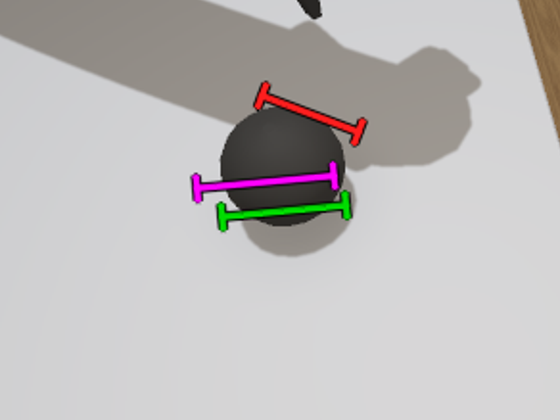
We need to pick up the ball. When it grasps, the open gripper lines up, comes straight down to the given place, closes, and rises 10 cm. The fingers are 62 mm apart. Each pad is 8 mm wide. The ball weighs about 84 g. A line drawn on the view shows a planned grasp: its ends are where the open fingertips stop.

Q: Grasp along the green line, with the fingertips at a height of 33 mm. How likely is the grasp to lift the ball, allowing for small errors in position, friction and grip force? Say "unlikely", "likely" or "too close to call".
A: unlikely
